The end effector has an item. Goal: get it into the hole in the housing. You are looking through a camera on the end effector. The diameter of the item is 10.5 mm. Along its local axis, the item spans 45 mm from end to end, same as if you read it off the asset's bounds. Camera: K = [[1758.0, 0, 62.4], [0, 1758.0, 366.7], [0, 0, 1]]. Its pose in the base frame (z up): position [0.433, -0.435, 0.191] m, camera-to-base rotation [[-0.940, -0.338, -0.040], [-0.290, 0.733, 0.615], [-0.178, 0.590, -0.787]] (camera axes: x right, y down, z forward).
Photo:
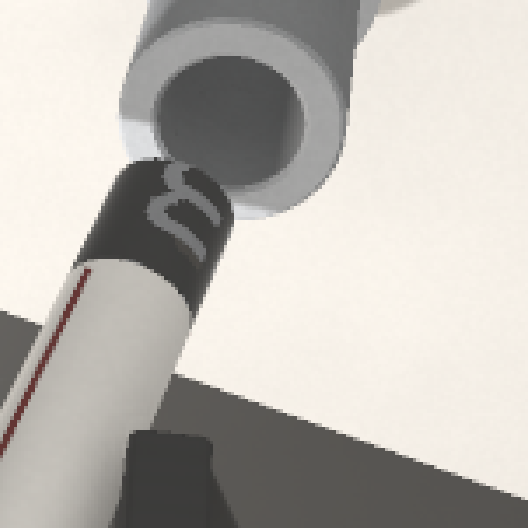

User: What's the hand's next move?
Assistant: Tilt the item's rear end 8 deg right and 14 deg towards the camera, pivoting on its tip. Shift the item 3 mm right and 4 mm towards the camera. Then slide it straight in.
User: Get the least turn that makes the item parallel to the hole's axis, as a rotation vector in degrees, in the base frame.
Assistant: [15, -6, 0]
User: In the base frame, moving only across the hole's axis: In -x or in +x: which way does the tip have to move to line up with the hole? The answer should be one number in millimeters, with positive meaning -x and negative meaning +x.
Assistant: 2
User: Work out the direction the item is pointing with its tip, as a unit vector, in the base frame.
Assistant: [-0.10, -0.25, -0.96]
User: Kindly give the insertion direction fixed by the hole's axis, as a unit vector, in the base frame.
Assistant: [0.00, 0.00, -1.00]
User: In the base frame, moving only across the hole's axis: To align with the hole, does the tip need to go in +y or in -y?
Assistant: -y
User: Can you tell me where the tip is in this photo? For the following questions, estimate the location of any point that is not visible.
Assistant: (174, 204)
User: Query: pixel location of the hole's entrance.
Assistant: (230, 125)
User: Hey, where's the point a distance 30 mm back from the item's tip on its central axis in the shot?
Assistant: (47, 482)
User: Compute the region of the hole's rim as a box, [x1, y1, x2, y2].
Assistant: [157, 58, 304, 189]
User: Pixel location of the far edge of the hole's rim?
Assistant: (215, 187)
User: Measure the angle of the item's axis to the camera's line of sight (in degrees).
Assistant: 46 deg
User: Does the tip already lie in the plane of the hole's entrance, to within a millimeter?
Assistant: No
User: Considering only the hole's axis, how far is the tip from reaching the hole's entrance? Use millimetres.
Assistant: 8 mm
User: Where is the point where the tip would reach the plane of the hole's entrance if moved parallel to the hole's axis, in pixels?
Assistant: (185, 157)
